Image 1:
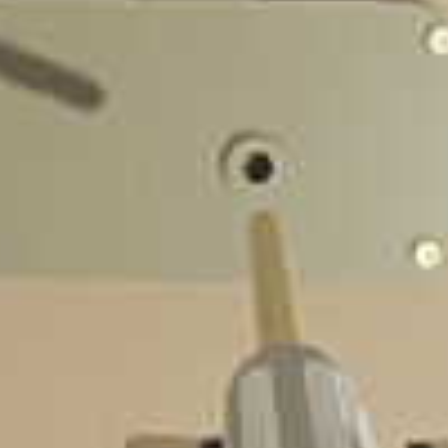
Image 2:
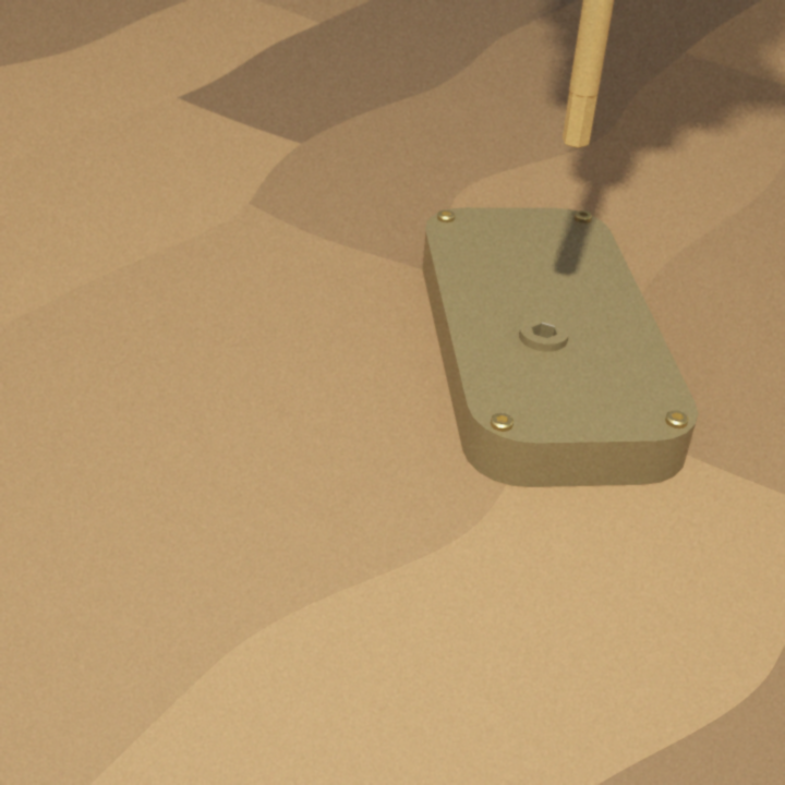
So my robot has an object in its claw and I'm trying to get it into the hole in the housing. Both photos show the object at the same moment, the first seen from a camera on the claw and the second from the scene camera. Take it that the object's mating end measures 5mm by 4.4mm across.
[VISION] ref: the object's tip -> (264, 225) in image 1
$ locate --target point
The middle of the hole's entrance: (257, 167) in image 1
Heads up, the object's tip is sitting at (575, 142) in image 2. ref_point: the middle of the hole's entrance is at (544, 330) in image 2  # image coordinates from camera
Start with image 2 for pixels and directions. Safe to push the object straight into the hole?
Yes. It's lined up and straight, so push it straight in.
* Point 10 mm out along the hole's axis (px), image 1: (259, 180)
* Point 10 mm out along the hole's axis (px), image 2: (551, 288)
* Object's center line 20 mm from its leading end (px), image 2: (592, 35)
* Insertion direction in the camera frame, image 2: [-0.06, 0.80, 0.60]
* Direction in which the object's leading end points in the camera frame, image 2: [-0.06, 0.80, 0.60]
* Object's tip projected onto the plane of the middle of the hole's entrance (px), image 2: (544, 330)
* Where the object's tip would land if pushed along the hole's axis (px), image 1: (257, 167)

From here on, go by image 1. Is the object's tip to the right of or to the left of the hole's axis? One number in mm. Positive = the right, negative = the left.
0.0
